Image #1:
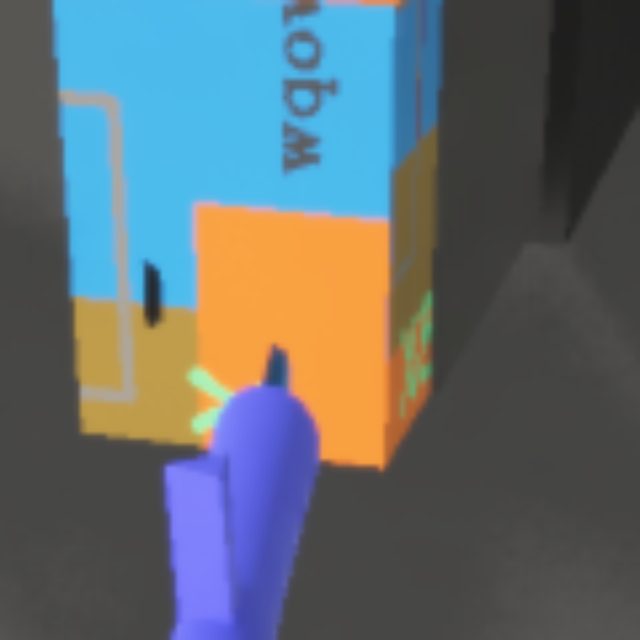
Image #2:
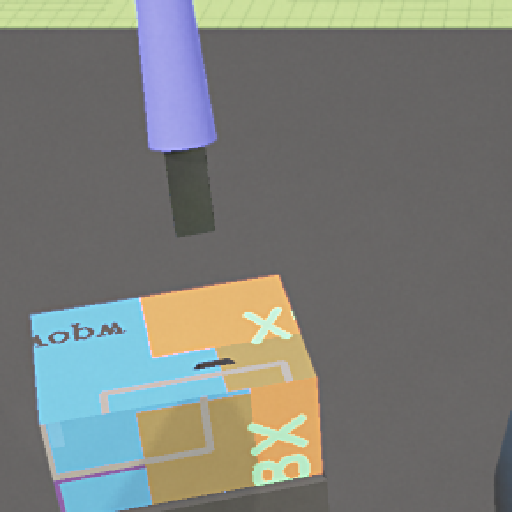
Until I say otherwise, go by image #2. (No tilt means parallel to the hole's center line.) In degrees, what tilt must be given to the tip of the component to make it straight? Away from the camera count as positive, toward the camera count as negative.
+11°
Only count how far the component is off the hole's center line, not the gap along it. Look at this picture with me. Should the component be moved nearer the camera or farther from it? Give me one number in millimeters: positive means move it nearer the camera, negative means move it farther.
+13 mm
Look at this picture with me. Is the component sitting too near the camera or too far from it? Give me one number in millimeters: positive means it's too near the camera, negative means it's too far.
-13 mm
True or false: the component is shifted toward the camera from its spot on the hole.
False
